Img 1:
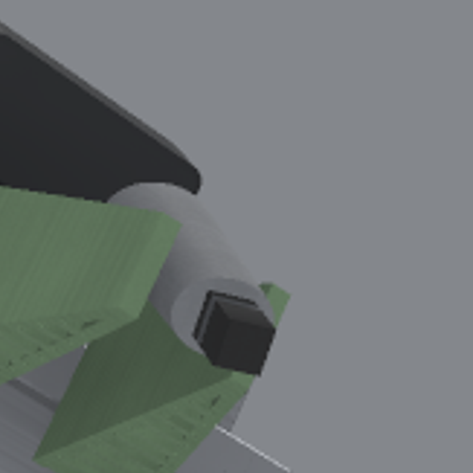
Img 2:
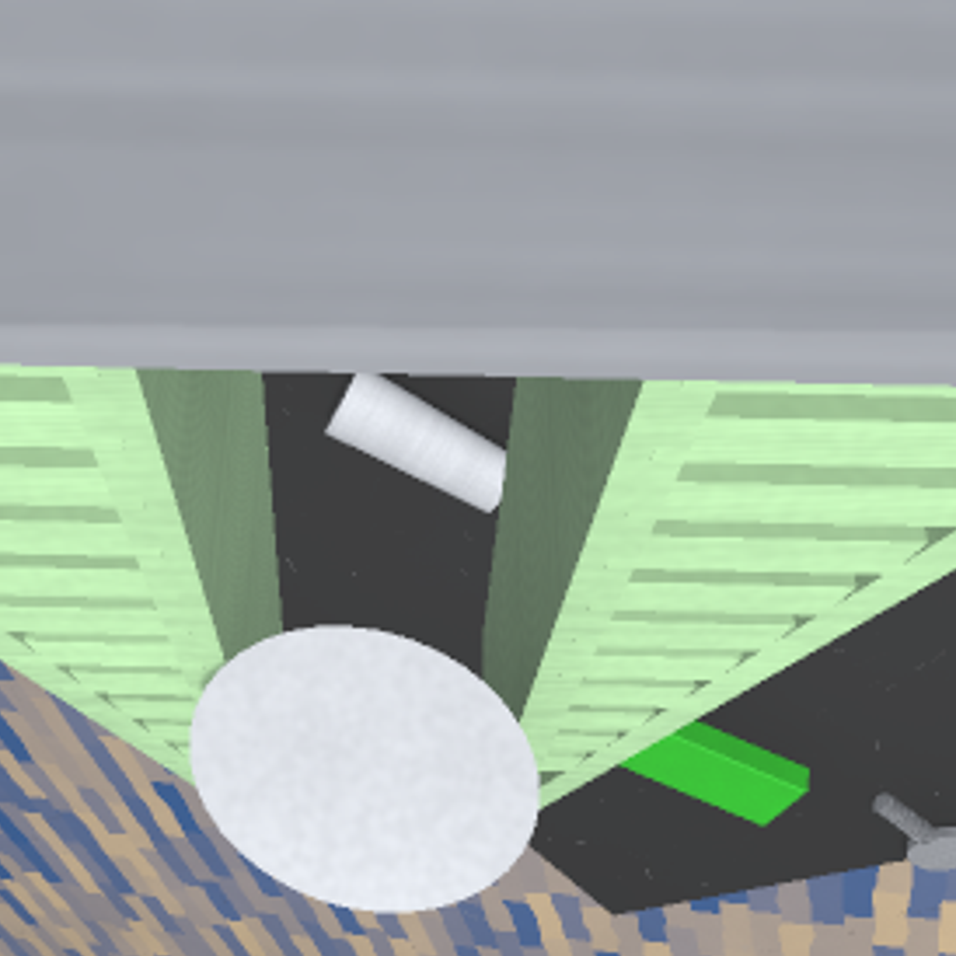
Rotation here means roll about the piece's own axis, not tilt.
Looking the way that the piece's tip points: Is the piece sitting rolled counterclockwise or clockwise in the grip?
clockwise
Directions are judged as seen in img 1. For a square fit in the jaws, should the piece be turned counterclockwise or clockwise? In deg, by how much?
clockwise, 17.5°
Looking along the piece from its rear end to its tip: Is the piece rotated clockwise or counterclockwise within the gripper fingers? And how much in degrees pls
clockwise, 17.5°
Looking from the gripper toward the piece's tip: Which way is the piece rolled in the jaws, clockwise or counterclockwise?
clockwise
